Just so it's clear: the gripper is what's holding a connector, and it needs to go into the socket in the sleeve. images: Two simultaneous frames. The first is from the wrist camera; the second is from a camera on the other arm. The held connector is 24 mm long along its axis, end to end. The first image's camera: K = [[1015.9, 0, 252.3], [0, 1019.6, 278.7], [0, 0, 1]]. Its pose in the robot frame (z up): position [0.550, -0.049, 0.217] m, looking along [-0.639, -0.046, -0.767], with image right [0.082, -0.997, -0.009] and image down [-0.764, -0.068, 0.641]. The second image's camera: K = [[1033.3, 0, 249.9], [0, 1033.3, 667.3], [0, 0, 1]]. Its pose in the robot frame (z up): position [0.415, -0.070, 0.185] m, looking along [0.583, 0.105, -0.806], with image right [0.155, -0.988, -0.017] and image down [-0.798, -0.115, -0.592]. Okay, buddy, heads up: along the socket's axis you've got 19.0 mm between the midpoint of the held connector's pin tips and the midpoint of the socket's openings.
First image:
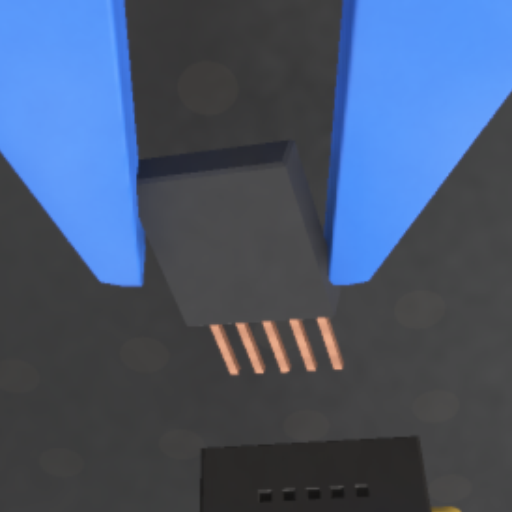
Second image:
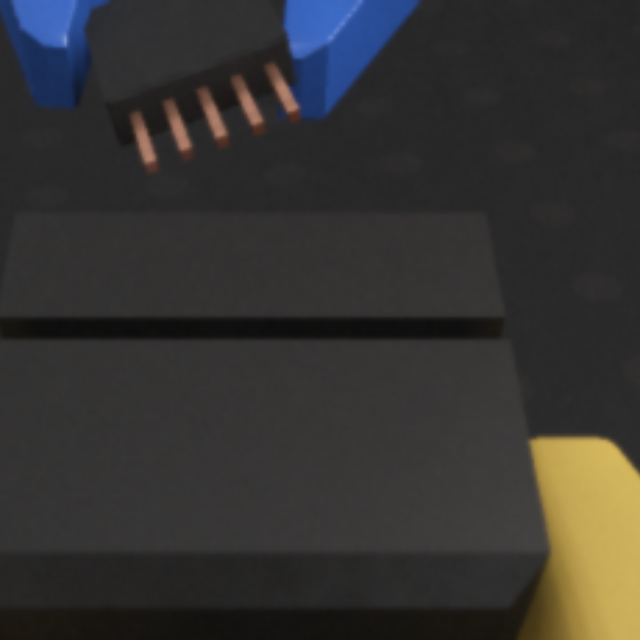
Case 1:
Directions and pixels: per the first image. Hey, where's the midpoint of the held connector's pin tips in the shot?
(286, 368)
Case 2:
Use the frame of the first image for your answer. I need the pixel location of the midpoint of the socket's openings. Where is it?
(313, 493)
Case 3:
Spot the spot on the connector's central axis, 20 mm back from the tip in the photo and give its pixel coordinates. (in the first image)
(220, 196)
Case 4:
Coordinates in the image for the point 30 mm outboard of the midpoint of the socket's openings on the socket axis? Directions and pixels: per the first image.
(301, 290)
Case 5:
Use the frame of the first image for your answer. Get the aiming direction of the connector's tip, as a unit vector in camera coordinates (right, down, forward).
[0.29, 0.75, 0.60]
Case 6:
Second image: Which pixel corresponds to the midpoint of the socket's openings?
(250, 318)
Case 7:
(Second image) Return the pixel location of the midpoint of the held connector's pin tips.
(223, 141)
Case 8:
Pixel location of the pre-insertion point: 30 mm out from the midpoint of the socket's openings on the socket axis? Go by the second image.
(250, 41)
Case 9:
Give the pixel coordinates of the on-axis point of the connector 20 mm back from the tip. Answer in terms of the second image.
(172, 22)
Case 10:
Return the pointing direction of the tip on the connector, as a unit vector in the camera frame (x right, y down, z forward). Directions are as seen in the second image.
[0.21, 0.77, -0.60]
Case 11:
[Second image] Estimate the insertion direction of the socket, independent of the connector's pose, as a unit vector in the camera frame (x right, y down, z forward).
[0.00, 0.85, -0.53]
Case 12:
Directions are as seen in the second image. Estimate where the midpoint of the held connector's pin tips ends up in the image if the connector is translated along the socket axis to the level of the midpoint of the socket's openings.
(218, 331)
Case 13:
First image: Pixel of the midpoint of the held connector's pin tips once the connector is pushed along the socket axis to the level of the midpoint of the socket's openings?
(295, 486)
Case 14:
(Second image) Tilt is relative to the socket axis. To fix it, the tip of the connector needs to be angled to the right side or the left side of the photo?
It needs to be angled to the left side.
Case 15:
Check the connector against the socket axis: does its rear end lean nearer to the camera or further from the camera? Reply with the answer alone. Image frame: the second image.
Further
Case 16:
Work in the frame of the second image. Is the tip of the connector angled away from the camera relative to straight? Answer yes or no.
no
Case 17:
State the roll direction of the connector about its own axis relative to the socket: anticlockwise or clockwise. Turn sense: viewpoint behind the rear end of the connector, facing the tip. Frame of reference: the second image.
Clockwise
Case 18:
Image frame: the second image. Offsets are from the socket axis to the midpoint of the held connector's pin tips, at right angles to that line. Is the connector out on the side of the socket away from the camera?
Yes
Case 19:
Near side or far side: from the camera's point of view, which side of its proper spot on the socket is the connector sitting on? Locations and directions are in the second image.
Far side
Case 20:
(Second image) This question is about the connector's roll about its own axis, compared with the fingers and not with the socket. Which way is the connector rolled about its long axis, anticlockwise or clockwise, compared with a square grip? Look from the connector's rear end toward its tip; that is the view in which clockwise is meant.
Clockwise
